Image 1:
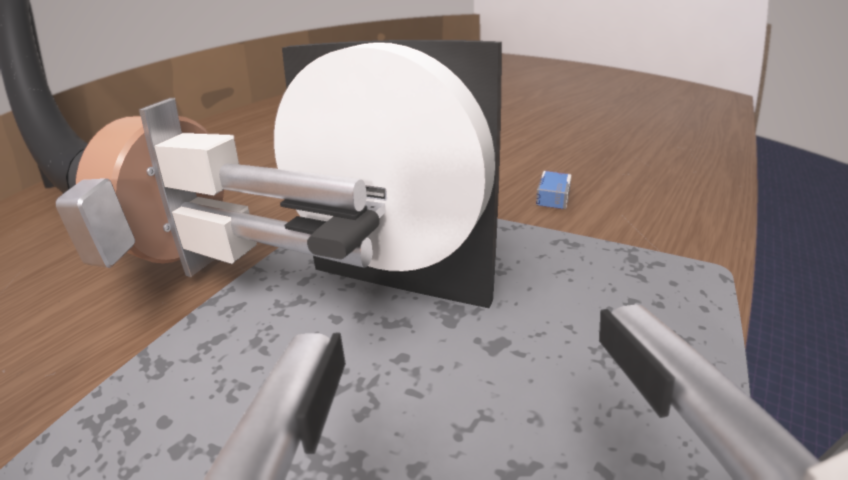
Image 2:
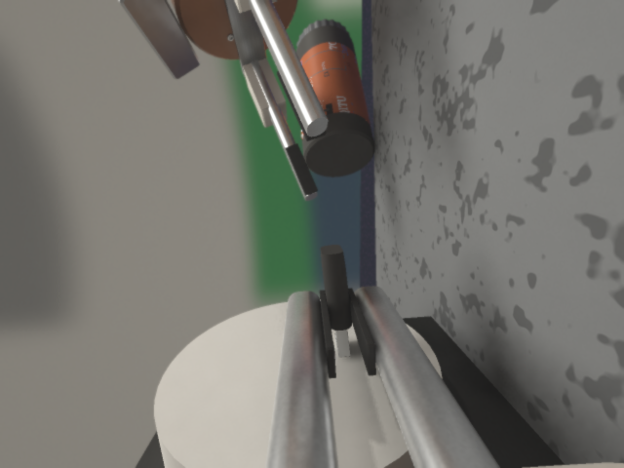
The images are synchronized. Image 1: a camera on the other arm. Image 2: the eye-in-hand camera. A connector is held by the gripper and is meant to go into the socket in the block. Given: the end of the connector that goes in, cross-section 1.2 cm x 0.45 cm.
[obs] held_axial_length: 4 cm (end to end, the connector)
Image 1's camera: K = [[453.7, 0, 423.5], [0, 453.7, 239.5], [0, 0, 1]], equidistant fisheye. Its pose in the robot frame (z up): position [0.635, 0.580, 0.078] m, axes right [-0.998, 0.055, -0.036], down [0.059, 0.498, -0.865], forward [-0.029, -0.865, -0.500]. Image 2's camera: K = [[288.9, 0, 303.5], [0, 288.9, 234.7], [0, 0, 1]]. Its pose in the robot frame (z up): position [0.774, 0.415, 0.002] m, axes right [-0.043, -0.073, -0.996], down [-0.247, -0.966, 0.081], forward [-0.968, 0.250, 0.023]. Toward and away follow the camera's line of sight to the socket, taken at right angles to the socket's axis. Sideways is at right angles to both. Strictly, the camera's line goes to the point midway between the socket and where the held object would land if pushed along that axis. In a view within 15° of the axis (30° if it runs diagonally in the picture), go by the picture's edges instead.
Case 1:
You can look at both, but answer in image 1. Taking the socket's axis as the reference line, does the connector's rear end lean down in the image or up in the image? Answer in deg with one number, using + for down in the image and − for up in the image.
0

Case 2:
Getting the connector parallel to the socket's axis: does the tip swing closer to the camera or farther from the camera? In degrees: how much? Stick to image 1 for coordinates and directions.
Closer, 4 deg

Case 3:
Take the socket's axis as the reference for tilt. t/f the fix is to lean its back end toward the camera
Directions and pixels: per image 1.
false

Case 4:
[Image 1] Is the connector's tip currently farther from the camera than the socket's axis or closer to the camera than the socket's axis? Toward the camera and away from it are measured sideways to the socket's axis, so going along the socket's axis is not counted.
Farther

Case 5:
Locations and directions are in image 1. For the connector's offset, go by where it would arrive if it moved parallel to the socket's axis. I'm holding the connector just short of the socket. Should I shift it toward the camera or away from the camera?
I should shift it toward the camera.

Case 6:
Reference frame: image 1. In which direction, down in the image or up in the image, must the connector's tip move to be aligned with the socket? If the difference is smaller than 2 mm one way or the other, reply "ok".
Up

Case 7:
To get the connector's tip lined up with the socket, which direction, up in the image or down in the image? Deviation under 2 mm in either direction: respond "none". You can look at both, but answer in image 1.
Up
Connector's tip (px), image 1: (373, 206)
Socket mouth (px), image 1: (372, 192)
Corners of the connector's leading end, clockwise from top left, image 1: (360, 199), (385, 202), (385, 212), (361, 209)
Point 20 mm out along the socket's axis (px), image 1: (349, 212)
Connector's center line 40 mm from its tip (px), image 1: (326, 247)
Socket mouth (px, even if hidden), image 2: (327, 350)
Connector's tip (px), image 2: (342, 348)
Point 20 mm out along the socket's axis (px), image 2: (323, 303)
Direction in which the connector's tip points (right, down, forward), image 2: [0.13, 0.98, 0.15]
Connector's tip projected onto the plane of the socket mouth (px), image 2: (342, 349)
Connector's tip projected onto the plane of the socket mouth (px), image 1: (373, 205)

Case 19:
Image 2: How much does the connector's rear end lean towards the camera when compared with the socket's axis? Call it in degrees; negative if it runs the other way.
-2

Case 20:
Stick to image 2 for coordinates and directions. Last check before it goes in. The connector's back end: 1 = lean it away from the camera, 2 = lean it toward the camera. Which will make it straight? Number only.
2
